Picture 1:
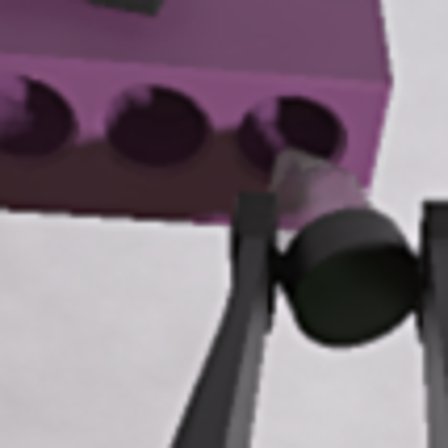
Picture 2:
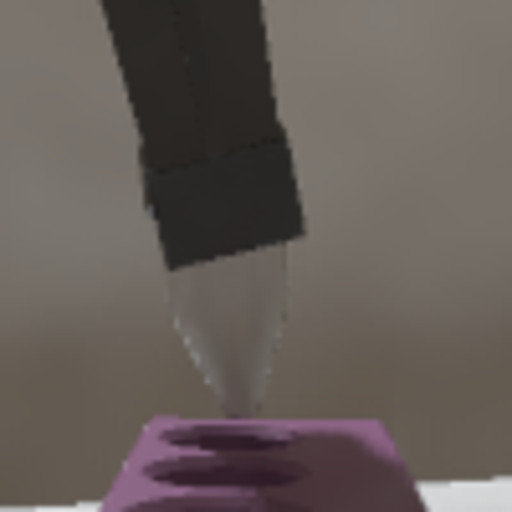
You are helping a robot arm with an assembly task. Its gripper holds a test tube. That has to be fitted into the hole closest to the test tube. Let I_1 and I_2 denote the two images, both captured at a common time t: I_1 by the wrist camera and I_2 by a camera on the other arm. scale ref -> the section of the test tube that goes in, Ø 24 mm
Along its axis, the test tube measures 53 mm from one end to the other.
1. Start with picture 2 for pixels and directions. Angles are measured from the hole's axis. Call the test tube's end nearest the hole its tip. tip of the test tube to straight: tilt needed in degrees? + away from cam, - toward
+15°
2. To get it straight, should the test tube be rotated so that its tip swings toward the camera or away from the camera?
Away from the camera
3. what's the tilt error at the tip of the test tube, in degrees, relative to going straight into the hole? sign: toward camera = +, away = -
+15°
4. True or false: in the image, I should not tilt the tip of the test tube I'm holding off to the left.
False
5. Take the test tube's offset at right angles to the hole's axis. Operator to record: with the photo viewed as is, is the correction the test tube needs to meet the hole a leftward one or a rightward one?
Leftward
